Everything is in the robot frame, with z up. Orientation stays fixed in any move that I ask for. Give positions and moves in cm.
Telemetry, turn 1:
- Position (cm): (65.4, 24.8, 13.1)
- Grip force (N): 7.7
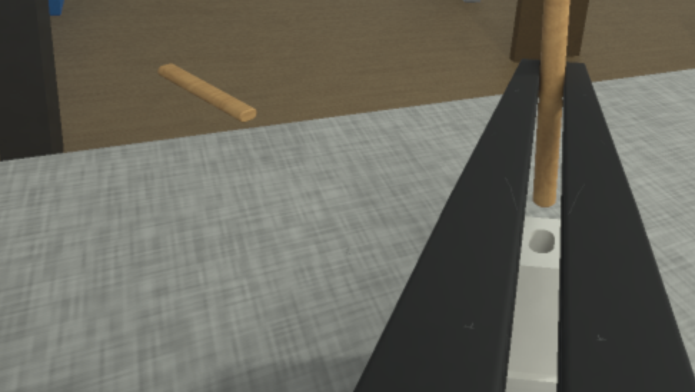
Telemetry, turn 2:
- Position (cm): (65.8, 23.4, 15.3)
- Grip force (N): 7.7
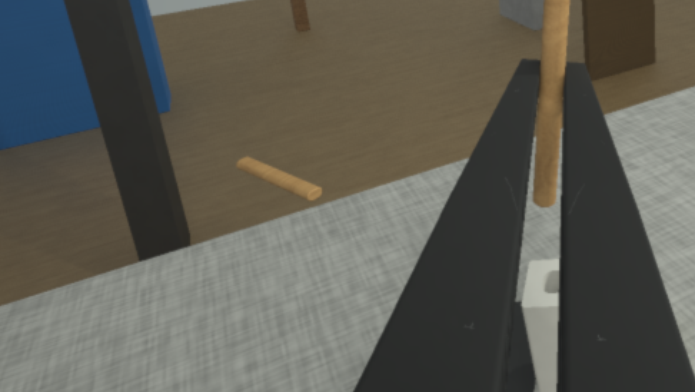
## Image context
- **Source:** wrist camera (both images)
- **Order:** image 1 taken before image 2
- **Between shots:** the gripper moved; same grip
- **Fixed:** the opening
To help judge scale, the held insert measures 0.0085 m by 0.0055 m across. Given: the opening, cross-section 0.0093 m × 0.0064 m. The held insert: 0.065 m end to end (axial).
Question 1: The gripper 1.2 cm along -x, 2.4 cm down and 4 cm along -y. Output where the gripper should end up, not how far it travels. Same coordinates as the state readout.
(64.6, 19.4, 12.9)
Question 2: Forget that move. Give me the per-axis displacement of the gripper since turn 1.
(0.4, -1.4, 2.2)
